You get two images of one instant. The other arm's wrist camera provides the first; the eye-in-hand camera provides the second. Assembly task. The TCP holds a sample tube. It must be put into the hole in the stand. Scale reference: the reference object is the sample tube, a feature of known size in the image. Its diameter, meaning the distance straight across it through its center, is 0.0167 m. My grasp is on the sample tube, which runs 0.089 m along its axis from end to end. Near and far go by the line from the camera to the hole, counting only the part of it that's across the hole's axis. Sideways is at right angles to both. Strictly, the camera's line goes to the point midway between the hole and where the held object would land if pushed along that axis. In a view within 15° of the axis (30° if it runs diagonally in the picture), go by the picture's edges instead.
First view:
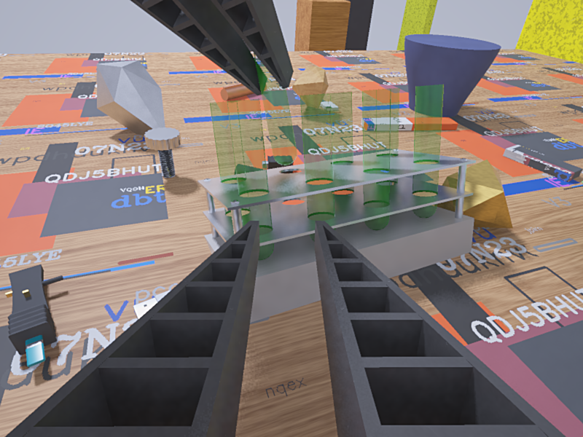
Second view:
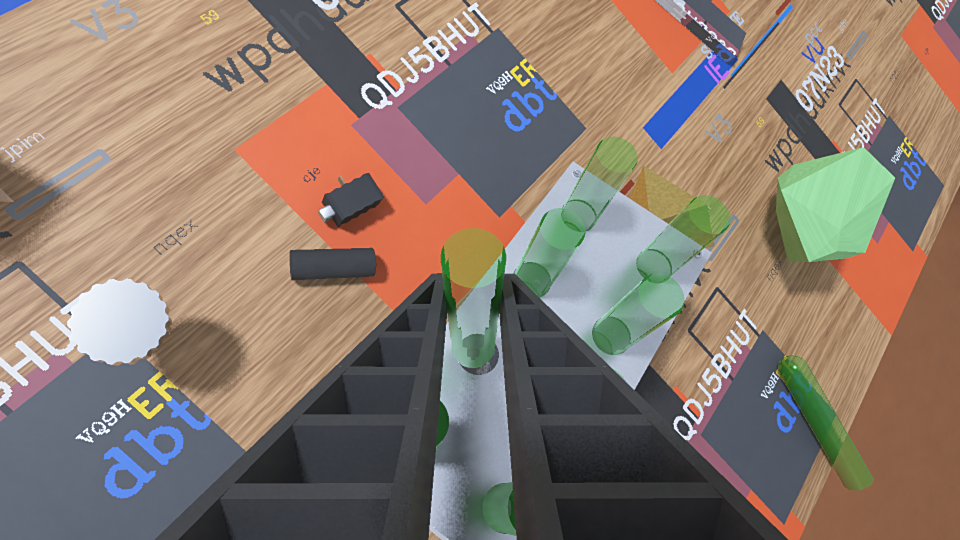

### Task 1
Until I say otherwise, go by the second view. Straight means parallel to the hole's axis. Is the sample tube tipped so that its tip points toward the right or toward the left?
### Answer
Its tip points toward the right.
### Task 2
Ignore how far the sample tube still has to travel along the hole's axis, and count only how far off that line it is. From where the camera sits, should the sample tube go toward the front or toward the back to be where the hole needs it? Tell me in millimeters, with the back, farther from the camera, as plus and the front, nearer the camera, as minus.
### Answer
+1.4 mm
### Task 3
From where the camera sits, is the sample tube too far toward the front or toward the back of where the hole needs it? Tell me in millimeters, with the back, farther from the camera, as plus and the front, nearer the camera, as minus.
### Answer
-1.4 mm
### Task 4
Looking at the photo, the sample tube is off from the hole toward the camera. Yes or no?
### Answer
Yes
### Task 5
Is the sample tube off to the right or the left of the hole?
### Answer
It's off to the left.
